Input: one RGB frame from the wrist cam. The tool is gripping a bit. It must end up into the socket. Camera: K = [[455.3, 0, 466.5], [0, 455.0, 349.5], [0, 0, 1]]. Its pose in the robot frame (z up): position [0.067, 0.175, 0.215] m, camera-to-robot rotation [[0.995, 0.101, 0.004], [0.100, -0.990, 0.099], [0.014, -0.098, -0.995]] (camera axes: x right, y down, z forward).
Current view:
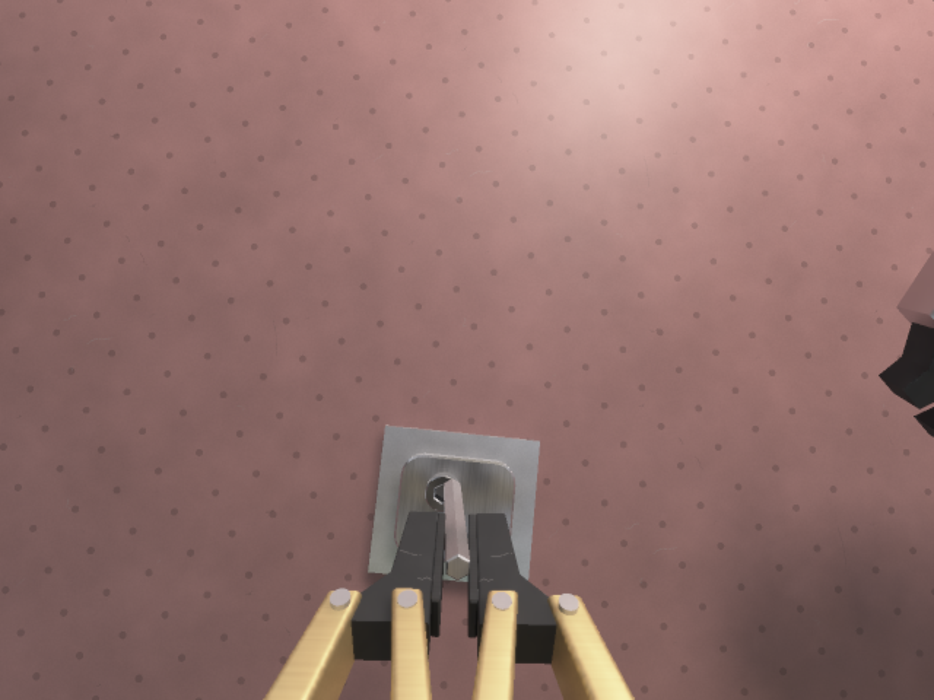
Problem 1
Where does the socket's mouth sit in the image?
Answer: [442, 493]
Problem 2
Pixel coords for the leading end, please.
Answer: [452, 487]
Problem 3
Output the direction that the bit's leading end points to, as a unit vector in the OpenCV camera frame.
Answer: [-0.06, -0.07, 1.00]
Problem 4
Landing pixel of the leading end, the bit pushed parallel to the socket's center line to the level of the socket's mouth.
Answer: [453, 477]
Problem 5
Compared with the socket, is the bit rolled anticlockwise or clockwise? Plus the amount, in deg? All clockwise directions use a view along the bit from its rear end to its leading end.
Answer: 4 deg anticlockwise
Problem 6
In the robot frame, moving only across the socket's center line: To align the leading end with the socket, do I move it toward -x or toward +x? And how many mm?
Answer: 3.6 mm -x
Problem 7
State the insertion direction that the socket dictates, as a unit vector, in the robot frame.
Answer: [0.00, 0.00, -1.00]
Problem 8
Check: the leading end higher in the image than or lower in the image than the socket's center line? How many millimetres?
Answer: 6.7 mm higher
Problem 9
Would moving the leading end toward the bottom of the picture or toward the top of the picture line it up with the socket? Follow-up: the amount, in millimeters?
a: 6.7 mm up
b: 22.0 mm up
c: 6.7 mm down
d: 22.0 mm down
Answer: c
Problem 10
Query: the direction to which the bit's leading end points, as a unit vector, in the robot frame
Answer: [-0.06, 0.16, -0.98]
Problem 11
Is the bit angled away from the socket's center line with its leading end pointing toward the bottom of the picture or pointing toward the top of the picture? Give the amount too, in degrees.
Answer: 10 deg up
